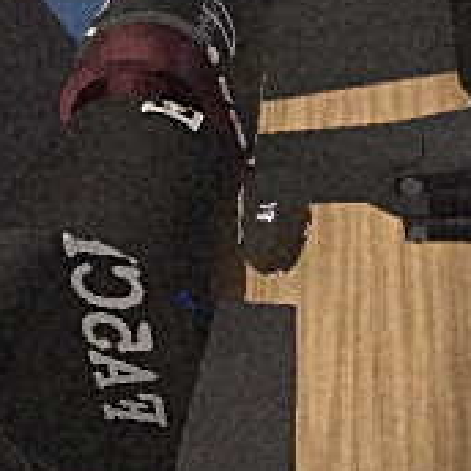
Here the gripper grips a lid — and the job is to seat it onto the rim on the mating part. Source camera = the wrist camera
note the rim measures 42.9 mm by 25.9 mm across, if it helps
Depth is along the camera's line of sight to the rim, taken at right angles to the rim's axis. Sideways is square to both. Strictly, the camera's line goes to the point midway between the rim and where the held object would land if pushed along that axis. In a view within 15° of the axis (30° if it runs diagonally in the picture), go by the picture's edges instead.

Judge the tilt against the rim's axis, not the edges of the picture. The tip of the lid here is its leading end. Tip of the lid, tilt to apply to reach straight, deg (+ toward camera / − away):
8.7°
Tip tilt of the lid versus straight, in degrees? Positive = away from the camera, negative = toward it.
+8.7°
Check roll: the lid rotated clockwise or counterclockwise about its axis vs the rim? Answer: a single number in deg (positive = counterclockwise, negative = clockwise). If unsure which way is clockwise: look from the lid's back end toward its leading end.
-13.7
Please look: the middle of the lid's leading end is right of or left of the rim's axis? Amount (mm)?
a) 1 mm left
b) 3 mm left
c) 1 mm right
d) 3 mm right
d
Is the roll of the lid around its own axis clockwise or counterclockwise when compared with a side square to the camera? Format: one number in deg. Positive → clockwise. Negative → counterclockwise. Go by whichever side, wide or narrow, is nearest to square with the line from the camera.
-24.9
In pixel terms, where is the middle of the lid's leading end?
(151, 229)
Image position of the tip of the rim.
(151, 164)
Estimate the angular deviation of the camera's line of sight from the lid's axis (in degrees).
38.2 deg
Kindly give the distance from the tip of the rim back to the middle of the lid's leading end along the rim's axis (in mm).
14 mm
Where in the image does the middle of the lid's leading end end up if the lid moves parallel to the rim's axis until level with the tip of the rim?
(166, 172)
